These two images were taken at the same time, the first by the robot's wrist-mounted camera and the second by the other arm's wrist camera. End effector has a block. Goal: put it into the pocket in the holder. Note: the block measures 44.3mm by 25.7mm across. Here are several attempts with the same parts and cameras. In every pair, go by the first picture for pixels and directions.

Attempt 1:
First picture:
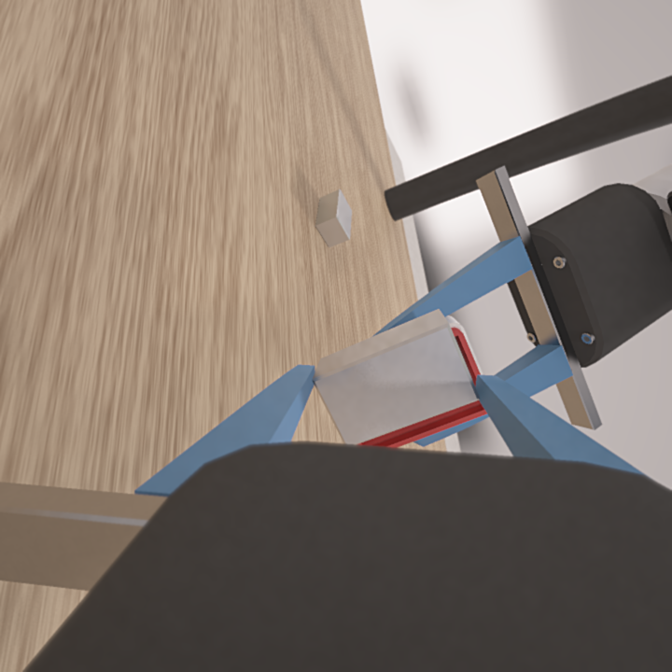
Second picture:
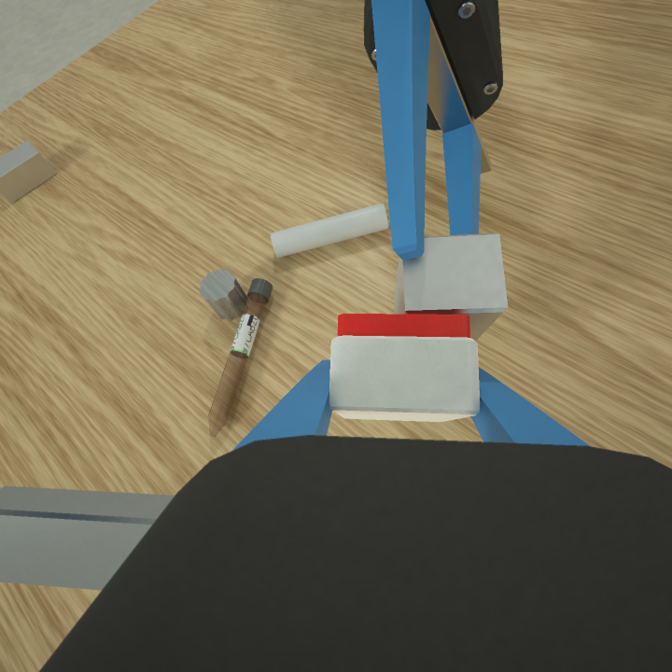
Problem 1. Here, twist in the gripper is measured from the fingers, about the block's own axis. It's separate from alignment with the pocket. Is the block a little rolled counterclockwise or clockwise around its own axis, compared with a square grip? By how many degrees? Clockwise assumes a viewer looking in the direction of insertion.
Counterclockwise, 27 degrees
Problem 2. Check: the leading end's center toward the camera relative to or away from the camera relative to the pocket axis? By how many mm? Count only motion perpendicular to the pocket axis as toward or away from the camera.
Toward, 13 mm
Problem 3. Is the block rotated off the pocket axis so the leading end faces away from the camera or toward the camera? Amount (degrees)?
Toward, 3 degrees
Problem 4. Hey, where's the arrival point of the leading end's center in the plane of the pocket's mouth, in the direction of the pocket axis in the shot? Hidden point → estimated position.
[392, 364]

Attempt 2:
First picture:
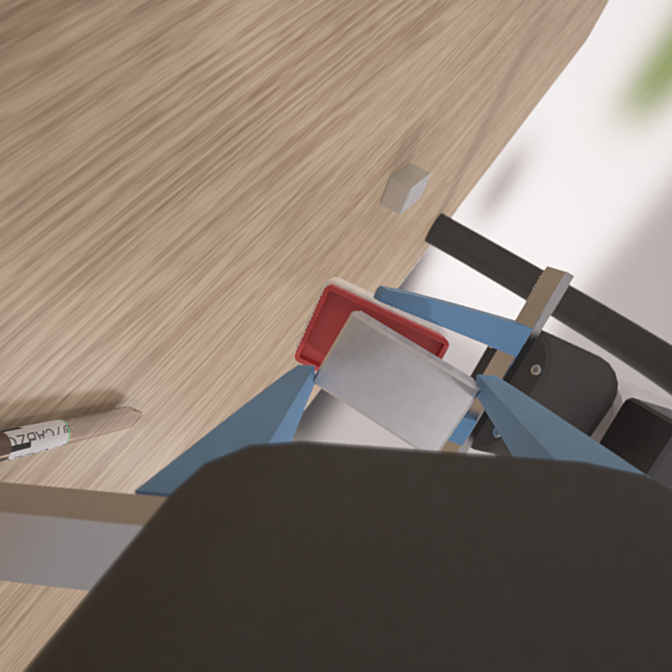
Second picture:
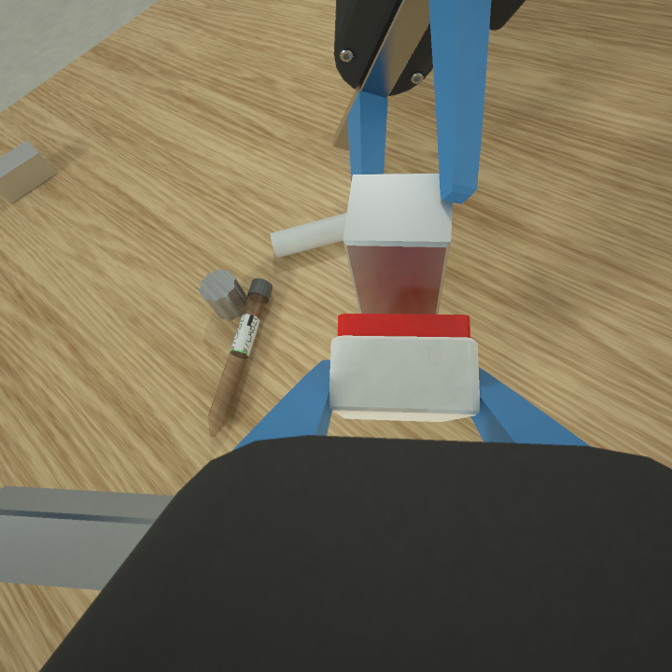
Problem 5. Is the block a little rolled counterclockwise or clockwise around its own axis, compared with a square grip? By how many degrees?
Clockwise, 28 degrees
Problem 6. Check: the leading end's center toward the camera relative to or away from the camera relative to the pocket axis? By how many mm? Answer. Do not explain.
Away, 6 mm
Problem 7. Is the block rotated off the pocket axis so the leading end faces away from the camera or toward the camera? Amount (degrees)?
Away, 8 degrees
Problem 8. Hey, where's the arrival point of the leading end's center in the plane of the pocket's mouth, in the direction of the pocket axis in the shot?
[394, 364]

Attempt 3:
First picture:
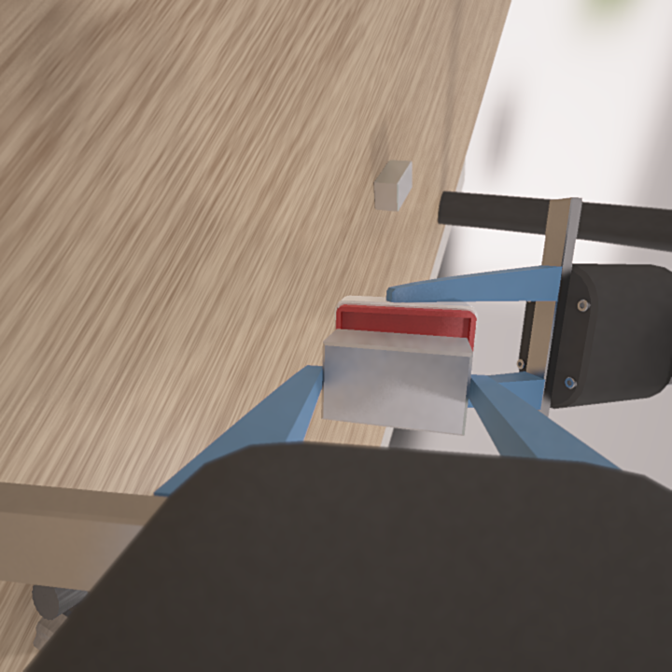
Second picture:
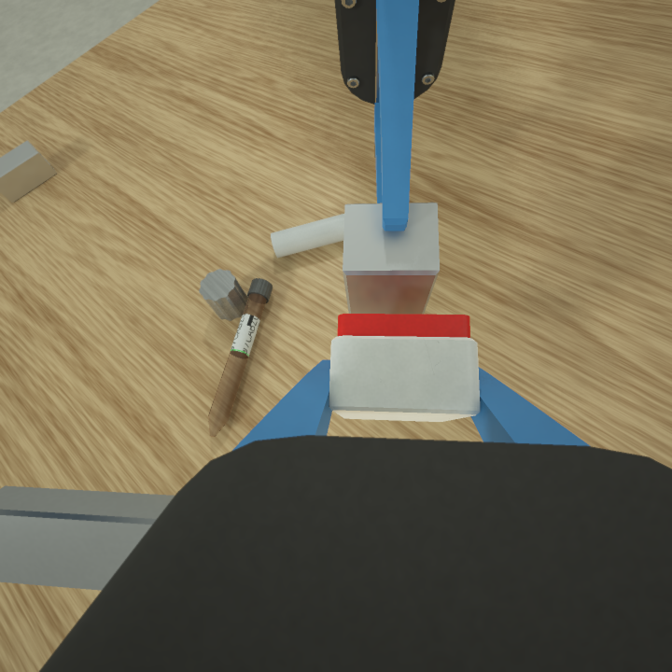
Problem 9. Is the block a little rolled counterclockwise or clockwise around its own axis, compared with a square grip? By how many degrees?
0 degrees
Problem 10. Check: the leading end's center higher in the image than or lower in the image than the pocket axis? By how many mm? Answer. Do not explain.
Lower, 3 mm
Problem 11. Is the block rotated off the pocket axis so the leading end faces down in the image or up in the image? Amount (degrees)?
0 degrees
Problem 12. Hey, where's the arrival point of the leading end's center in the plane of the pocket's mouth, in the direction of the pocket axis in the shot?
[397, 359]

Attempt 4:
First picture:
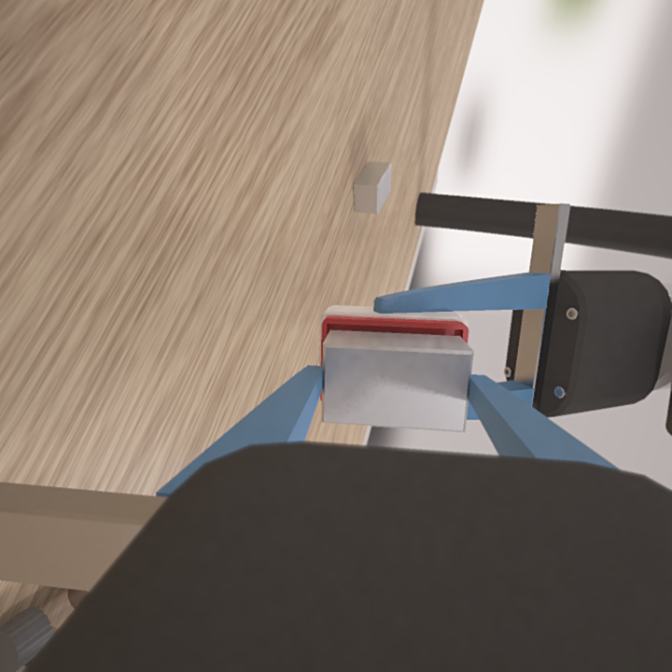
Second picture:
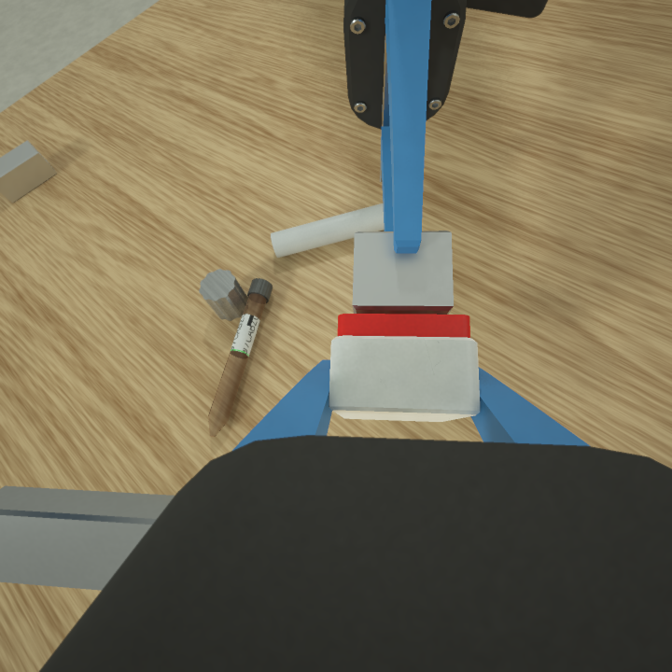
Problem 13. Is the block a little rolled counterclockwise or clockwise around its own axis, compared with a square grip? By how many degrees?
0 degrees
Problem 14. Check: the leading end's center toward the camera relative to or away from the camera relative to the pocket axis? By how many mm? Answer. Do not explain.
0 mm
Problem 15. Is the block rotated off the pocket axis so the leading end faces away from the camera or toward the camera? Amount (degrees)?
0 degrees
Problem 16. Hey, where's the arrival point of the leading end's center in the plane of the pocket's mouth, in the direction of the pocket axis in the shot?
[391, 366]
